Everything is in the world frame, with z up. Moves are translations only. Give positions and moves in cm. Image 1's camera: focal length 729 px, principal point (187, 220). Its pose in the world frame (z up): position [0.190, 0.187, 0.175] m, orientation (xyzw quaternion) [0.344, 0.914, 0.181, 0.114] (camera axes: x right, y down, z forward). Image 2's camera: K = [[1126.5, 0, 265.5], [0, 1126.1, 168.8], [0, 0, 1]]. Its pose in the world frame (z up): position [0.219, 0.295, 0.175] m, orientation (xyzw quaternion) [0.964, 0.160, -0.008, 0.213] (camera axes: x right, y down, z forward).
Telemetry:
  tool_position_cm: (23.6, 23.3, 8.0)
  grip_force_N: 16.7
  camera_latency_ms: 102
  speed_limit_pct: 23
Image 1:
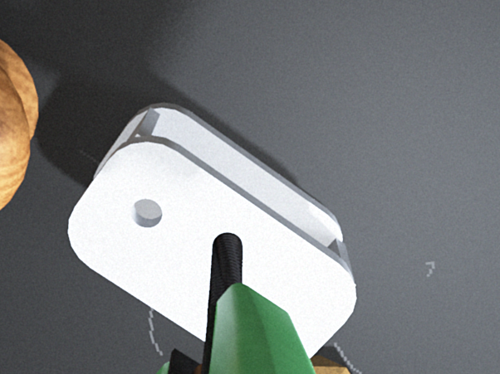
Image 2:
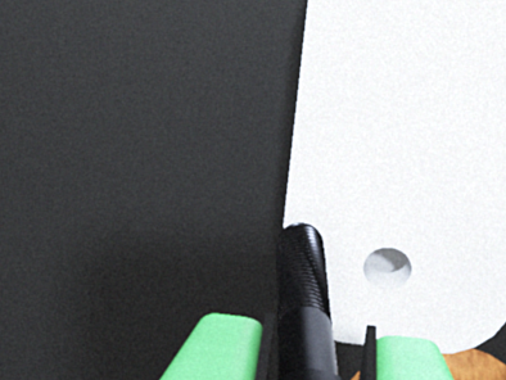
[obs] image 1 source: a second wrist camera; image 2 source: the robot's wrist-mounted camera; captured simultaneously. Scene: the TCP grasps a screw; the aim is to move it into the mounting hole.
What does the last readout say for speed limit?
23%

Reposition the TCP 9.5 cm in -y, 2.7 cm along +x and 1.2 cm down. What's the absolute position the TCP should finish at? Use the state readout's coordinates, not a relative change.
(26.3, 13.8, 6.8)

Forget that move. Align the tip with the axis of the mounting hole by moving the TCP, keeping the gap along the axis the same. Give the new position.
(25.1, 22.3, 8.0)
